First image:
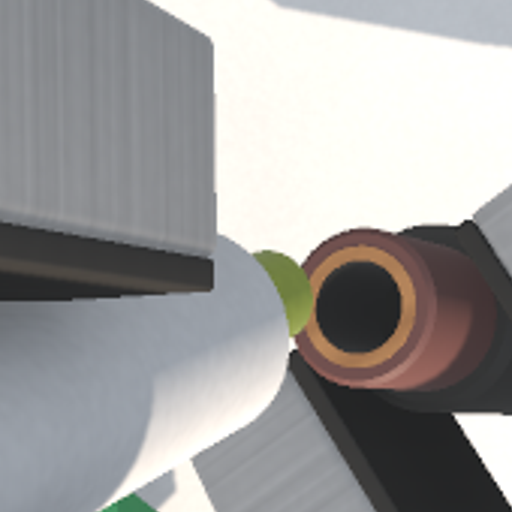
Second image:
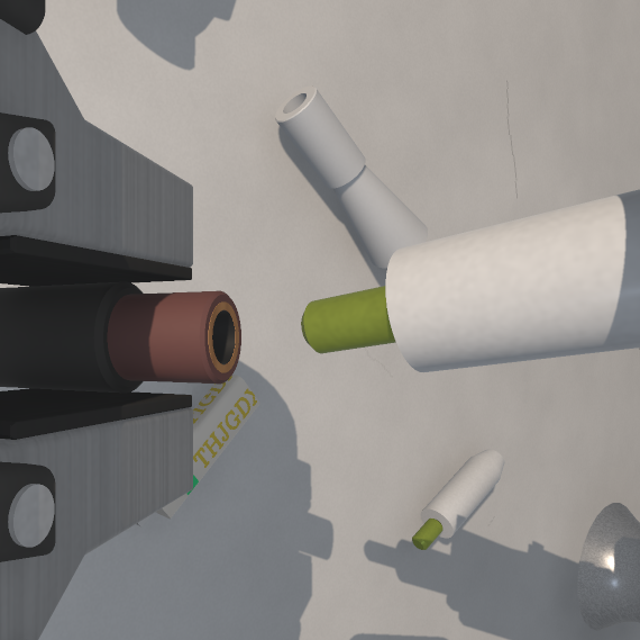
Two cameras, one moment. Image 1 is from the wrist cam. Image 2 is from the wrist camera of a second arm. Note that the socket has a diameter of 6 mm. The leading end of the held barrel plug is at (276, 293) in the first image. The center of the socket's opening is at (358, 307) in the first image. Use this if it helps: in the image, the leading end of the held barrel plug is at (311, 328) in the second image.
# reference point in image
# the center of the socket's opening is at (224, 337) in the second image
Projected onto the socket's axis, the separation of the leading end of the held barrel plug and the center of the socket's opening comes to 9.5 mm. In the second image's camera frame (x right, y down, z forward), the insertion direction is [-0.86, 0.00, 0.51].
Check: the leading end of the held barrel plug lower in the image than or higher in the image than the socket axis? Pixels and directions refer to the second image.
Higher

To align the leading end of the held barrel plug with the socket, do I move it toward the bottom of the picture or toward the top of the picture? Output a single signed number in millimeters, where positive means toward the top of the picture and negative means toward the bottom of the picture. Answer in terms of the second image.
-1

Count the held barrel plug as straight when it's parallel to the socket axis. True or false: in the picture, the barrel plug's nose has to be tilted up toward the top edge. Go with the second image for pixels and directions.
True

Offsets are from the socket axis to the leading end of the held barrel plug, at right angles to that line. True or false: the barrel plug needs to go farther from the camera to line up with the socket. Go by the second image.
False

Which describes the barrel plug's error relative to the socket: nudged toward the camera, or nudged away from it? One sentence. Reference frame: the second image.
It's nudged away from the camera.

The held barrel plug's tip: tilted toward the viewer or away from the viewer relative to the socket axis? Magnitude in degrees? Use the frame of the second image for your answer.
12 degrees away

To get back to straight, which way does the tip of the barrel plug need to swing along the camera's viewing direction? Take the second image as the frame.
Toward the camera
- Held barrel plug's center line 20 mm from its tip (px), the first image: (110, 370)
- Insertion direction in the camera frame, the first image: [0.49, -0.01, 0.87]
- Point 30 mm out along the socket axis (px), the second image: (537, 337)
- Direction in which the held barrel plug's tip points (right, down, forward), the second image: [-0.72, 0.15, 0.68]
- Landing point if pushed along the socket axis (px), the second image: (227, 328)
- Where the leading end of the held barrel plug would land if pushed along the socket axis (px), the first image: (339, 303)
